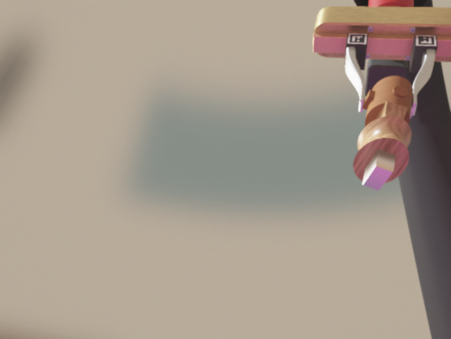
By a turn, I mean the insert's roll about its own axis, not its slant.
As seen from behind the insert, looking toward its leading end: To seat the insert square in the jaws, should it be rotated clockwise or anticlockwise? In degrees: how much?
clockwise, 17.1 degrees
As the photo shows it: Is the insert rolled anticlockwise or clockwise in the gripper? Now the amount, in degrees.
clockwise, 17.1 degrees
